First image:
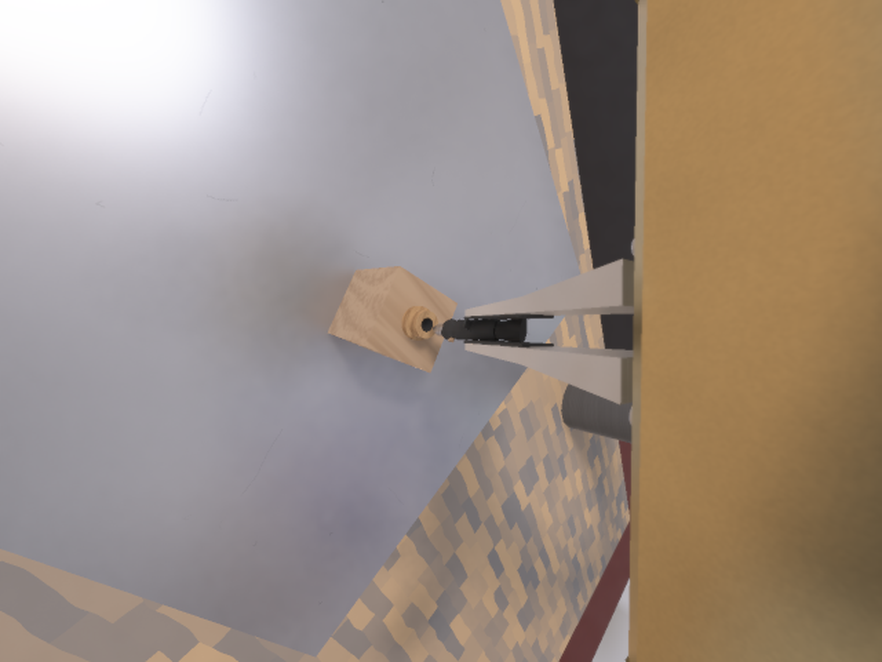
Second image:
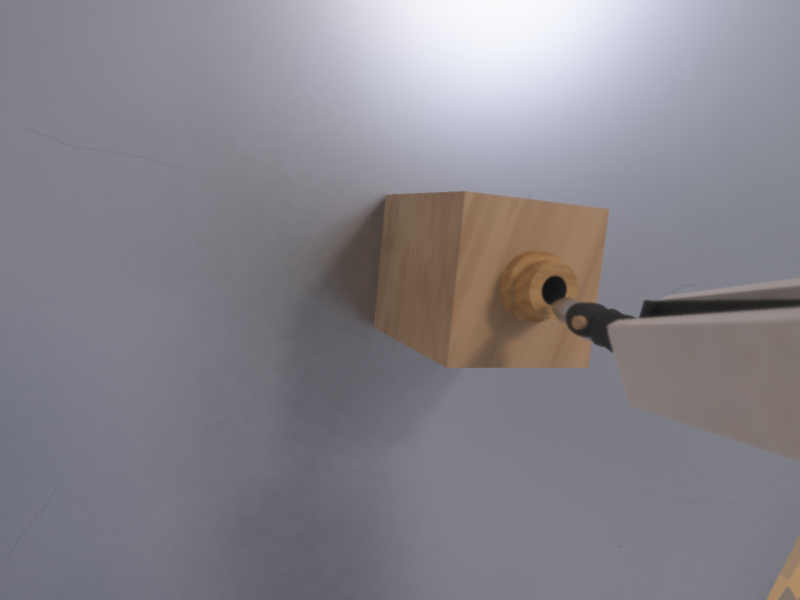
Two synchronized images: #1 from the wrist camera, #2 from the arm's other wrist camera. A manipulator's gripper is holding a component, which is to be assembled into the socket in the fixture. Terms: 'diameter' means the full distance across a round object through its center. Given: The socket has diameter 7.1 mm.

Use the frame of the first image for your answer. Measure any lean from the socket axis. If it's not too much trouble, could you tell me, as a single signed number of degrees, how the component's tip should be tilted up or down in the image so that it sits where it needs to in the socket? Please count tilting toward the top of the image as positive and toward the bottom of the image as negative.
+8°
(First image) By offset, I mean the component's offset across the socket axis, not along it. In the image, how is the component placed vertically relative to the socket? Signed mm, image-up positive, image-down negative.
-1.7 mm
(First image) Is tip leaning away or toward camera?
toward
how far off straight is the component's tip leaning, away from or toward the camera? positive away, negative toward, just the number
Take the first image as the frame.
-12°
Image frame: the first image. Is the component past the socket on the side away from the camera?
Yes
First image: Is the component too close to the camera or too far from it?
Too far
